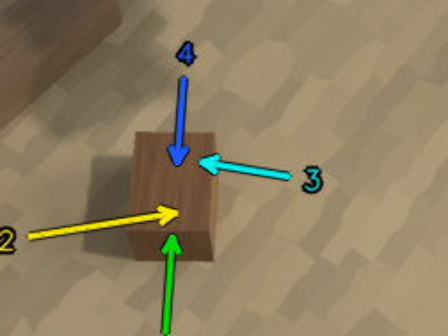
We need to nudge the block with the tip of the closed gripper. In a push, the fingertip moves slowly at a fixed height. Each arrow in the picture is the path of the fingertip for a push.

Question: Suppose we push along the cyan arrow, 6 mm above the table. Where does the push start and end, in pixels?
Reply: From (287, 176) to (202, 162)

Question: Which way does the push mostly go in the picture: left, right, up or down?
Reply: left

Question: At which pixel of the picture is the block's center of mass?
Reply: (175, 197)

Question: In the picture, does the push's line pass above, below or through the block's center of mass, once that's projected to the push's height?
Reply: Above it

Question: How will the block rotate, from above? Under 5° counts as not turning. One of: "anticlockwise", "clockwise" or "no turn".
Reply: anticlockwise
